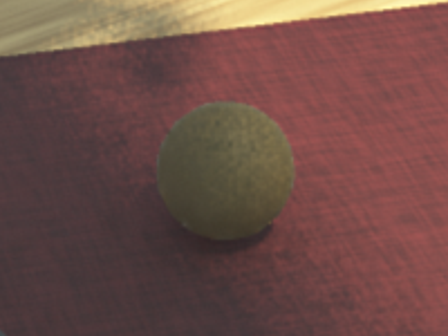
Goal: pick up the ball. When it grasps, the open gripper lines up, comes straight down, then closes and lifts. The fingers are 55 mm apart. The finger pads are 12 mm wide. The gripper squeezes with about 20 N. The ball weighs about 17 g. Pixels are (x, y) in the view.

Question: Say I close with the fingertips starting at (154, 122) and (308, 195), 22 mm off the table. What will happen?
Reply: It's held firmly, and lifts cleanly.
